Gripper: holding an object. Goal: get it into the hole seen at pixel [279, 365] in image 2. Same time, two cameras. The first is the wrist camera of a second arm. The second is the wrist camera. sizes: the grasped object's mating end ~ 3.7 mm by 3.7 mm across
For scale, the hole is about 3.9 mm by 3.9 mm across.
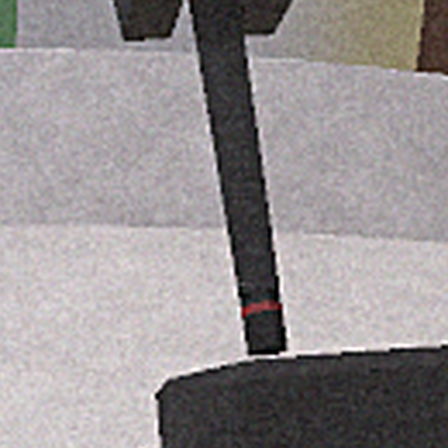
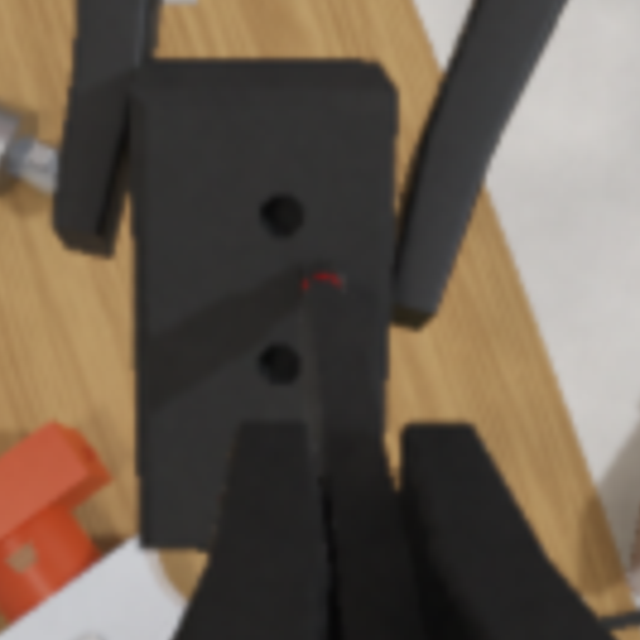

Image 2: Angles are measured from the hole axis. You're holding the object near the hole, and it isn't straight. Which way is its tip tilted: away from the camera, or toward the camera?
toward

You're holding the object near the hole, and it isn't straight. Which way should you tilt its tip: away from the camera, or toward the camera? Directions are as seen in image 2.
away

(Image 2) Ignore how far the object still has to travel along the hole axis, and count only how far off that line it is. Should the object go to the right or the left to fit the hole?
It should go to the left.

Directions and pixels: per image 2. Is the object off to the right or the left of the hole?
It's off to the right.

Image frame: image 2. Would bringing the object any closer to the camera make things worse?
Yes

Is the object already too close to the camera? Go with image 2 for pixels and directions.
Yes
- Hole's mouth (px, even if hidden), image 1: (282, 364)
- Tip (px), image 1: (267, 352)
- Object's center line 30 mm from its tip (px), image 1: (222, 55)
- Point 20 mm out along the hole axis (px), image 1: (263, 164)
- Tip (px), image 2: (320, 277)
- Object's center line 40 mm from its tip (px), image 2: (356, 542)
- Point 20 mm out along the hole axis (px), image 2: (286, 447)
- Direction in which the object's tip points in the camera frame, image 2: [-0.03, -0.59, 0.80]
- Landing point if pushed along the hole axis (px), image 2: (319, 274)
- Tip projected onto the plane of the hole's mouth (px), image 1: (268, 363)
